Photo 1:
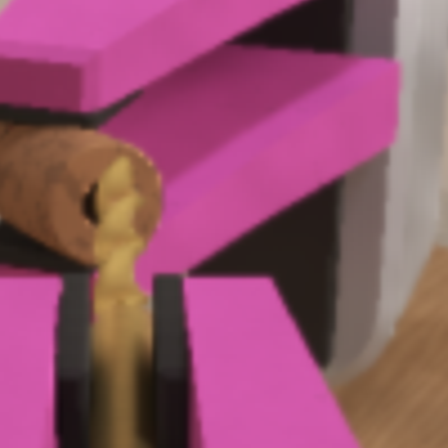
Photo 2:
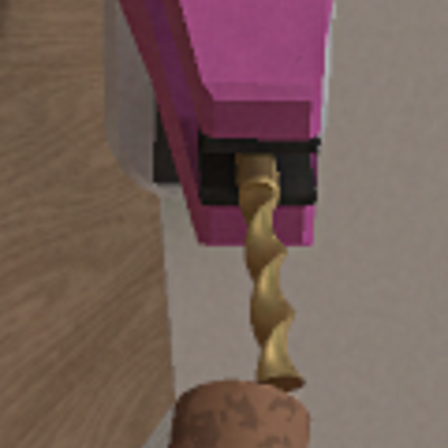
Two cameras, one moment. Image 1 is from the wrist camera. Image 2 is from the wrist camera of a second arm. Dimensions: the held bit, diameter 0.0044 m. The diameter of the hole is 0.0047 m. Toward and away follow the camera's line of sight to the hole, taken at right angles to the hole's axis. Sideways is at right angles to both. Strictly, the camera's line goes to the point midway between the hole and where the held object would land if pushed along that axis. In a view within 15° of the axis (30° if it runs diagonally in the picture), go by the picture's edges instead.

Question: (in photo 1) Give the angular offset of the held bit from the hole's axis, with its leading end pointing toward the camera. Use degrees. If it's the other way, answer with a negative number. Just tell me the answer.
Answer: -17

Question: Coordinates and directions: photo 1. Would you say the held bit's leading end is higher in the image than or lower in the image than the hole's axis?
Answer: Higher

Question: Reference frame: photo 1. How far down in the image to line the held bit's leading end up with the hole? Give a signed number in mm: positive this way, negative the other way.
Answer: 2.8

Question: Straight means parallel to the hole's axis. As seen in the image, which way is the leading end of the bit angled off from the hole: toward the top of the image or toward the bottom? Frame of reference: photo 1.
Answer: top

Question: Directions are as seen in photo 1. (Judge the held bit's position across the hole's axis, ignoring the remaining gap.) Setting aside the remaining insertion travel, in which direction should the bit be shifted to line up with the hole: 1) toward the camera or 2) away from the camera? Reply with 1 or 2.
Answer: 2
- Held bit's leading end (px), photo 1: (120,178)
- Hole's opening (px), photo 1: (107,205)
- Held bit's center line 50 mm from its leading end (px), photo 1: (122,427)
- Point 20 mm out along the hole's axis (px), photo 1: (201,250)
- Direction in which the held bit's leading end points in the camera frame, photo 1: [-0.03, -0.22, 0.98]
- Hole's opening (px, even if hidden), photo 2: (242,412)
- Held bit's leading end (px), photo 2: (280,384)
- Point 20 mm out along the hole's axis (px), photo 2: (264,228)
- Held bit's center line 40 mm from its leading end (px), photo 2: (256,169)
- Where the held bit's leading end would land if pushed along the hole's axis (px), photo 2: (277,414)
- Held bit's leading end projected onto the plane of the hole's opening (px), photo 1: (107,172)
